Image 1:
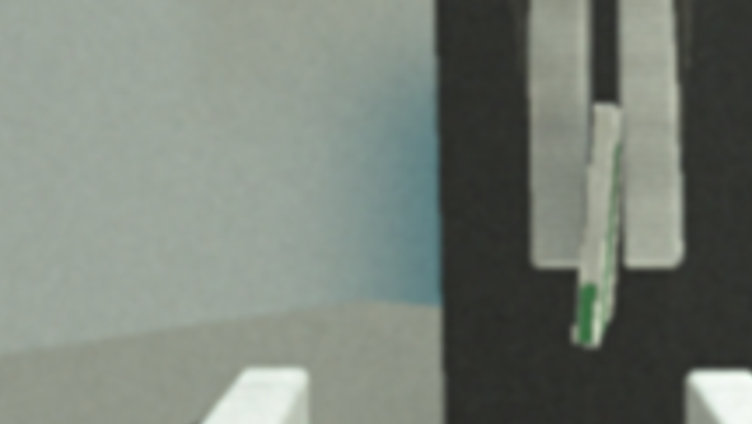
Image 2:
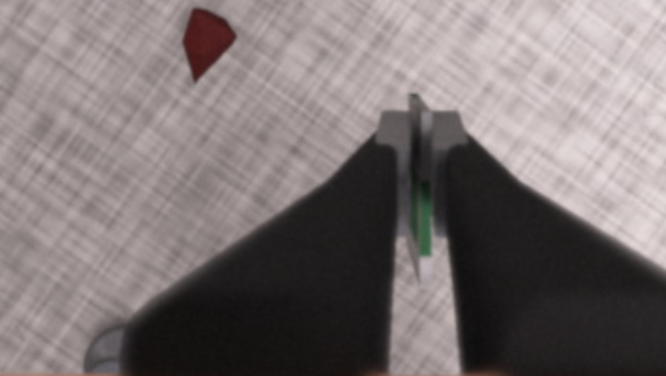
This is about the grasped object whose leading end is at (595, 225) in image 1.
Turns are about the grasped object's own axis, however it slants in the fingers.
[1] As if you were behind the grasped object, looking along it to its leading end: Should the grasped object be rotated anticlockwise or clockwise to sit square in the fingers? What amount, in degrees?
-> Clockwise, 6°
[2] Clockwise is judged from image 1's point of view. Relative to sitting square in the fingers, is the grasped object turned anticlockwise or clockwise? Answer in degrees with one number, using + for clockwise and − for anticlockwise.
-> 6
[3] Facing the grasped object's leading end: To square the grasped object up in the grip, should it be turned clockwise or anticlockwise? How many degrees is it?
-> Anticlockwise, 6°
